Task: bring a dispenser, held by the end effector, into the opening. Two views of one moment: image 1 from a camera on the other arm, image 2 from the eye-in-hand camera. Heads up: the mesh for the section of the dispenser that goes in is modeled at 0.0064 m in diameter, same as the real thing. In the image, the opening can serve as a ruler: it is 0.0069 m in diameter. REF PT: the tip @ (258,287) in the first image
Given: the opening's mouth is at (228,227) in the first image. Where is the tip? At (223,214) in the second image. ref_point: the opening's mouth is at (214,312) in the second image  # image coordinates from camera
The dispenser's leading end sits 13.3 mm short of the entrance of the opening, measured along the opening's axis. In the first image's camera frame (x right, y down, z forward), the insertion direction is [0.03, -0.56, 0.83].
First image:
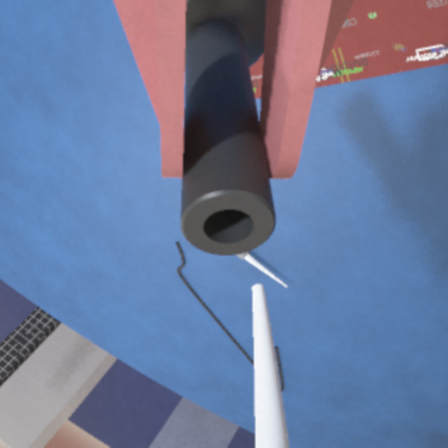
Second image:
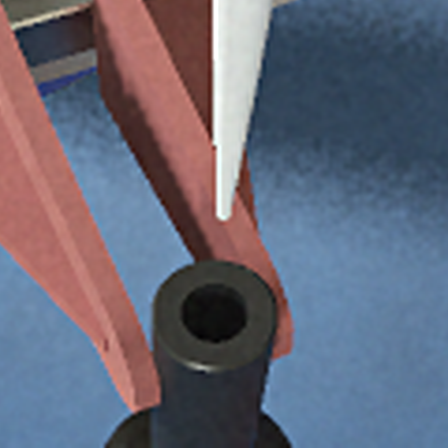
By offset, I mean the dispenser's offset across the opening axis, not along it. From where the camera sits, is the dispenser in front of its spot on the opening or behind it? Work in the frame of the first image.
in front
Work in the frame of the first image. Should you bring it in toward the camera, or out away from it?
Out away from it
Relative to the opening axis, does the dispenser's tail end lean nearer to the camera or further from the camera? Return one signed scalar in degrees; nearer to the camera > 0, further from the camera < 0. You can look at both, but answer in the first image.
0
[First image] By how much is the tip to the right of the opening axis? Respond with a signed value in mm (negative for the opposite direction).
3
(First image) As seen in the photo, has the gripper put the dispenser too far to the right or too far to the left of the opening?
It has put it too far to the right.
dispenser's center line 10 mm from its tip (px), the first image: (265,366)
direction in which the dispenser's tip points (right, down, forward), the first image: [0.02, -0.56, 0.83]
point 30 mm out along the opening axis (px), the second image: (226,176)
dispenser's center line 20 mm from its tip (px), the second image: (233,107)
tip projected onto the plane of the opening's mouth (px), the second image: (218,271)
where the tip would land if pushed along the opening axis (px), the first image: (249,204)
